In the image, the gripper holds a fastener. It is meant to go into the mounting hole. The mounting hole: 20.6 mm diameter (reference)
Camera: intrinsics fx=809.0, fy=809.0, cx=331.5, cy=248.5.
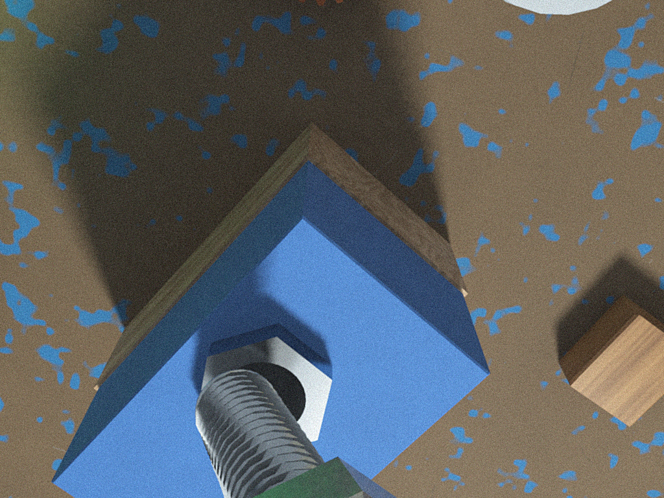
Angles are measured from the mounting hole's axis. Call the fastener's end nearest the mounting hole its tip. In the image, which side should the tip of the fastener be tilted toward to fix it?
Right
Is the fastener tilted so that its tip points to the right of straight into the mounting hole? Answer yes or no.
no
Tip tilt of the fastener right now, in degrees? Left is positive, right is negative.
+16°
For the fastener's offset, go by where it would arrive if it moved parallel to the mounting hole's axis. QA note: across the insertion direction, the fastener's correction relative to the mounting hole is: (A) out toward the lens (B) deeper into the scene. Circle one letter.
B
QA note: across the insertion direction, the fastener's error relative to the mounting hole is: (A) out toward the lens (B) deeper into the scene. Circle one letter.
A
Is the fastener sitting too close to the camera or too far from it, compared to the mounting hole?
Too close
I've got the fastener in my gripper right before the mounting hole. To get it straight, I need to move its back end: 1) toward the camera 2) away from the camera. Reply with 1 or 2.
2
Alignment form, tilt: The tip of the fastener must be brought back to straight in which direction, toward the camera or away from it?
The tip must be brought back 13° toward the camera.
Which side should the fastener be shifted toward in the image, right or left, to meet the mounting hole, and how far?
Right, 6.1 mm
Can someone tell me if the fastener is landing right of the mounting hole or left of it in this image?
It's landing left of it.
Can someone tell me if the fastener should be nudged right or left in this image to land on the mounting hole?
It should be nudged right.
